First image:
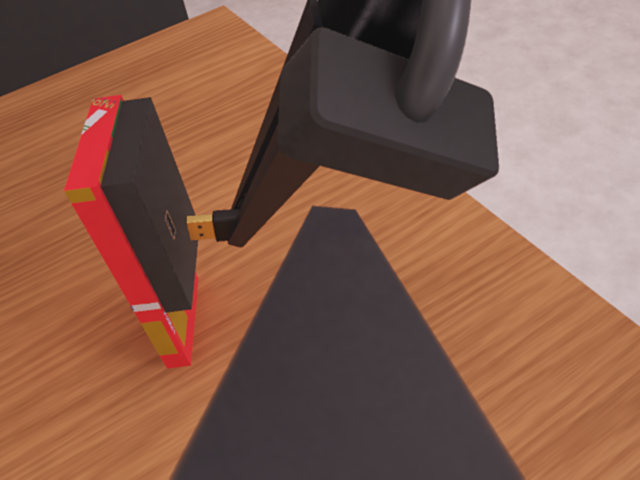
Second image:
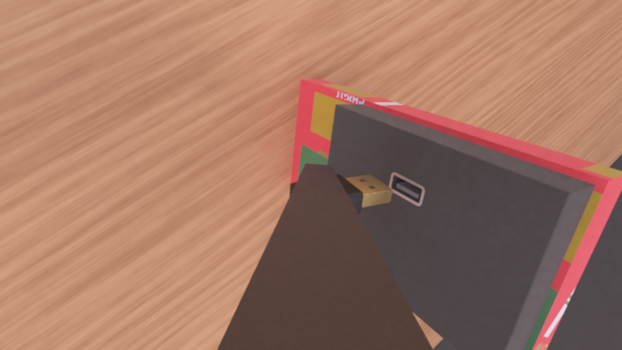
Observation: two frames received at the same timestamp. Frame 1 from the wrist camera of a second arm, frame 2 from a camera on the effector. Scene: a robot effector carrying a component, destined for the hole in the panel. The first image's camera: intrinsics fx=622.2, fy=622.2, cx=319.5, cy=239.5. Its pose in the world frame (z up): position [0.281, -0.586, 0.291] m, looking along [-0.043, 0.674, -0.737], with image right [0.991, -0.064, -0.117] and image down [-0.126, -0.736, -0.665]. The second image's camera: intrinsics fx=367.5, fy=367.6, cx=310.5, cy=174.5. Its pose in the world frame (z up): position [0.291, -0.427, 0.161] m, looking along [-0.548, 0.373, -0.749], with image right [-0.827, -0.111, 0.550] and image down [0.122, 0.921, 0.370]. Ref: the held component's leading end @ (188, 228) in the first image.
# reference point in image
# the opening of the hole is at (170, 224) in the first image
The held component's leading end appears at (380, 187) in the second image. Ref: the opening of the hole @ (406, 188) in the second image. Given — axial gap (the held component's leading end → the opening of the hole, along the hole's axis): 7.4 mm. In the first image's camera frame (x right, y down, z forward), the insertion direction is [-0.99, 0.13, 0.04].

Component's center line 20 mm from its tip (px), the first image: (231, 225)
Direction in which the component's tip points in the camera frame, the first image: [-0.99, 0.08, -0.06]
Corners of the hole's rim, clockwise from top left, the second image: (393, 174), (422, 189), (419, 203), (390, 188)
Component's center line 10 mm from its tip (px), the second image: (354, 192)
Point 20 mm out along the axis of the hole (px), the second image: (359, 198)
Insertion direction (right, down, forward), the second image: [0.83, -0.12, 0.55]
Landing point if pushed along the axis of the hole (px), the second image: (396, 184)
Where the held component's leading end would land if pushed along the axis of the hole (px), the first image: (173, 230)

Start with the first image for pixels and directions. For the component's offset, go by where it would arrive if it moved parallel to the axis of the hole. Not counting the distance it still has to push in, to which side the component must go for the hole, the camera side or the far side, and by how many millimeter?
To the camera side, 3.2 mm.

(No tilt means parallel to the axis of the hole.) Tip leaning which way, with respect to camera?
Toward the camera.

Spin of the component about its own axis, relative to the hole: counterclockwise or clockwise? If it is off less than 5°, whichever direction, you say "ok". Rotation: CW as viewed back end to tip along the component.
ok
